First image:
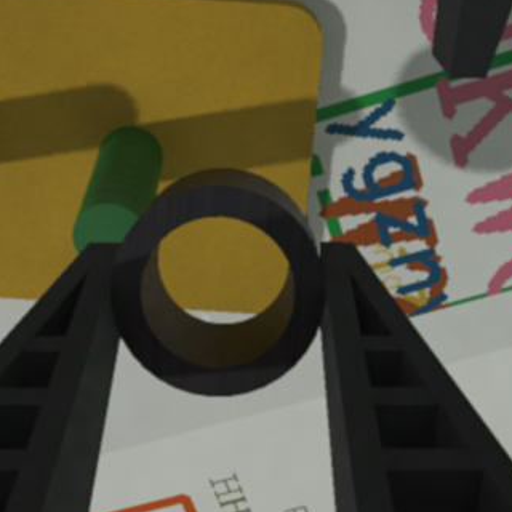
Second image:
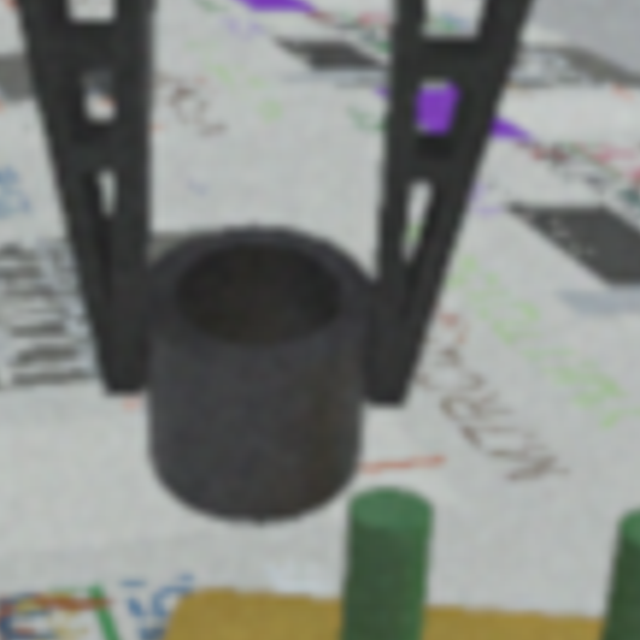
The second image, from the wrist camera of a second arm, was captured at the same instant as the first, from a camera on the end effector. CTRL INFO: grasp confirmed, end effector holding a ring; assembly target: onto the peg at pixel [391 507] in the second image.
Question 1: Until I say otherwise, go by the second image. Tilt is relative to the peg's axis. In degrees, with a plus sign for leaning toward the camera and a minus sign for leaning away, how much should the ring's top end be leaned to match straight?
-18°

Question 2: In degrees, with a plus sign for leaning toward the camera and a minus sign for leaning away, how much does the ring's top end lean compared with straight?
+18°

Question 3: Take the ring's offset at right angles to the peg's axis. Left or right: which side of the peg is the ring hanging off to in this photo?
left

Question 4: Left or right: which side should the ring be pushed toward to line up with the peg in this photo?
right

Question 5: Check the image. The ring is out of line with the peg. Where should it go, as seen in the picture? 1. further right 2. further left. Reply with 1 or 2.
1
